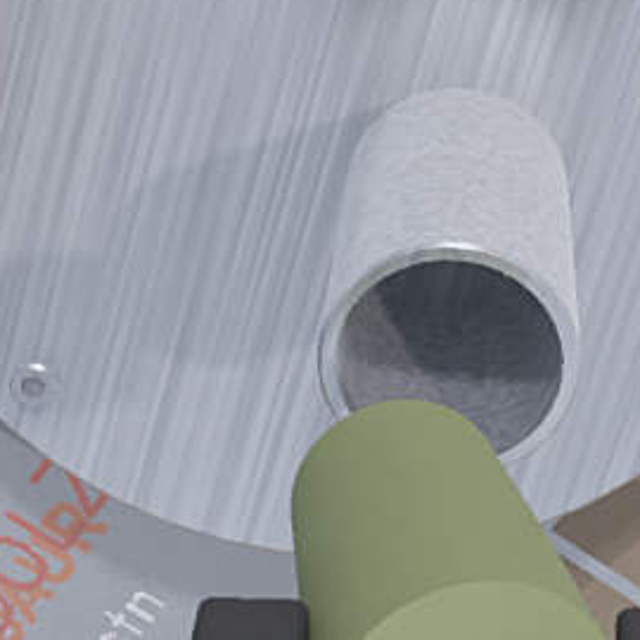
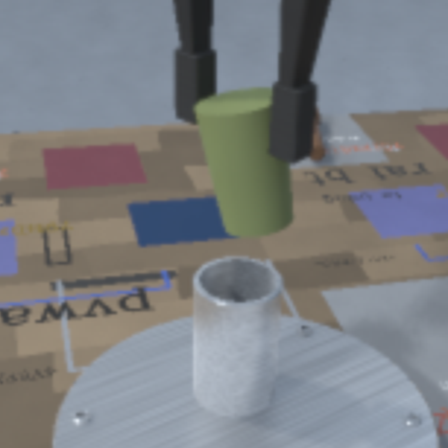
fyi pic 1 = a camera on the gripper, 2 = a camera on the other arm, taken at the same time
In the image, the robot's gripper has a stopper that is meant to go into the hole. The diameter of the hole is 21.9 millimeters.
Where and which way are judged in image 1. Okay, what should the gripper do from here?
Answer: Tilt the stopper's back end 12 deg to the left and 4 deg further from the camera, pivoting on its tip. Move the stopper 4.0 mm to the right and 3.1 mm nearer to the camera. Then push it straight in.
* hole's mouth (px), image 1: (449, 364)
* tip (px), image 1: (396, 497)
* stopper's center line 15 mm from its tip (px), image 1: (428, 588)
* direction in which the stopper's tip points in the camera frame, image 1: [-0.22, -0.27, 0.94]
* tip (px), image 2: (259, 222)
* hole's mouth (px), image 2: (238, 279)
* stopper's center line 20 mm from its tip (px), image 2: (247, 151)
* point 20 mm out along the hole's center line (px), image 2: (240, 217)
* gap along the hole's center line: 19.0 mm
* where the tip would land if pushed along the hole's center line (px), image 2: (256, 281)
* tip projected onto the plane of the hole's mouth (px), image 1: (405, 390)

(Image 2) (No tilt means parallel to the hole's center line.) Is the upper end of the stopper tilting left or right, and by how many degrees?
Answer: Left, 12 degrees

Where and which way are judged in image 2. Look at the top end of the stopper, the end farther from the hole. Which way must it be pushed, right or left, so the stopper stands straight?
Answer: Right
